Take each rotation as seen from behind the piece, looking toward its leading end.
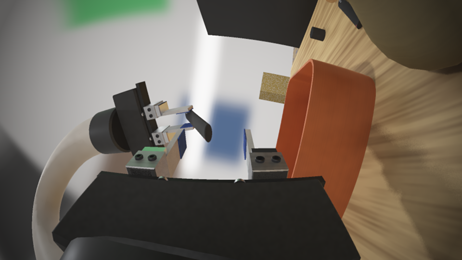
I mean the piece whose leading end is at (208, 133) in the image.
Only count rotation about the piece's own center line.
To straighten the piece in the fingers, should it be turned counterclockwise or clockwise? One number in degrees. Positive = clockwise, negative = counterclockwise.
12
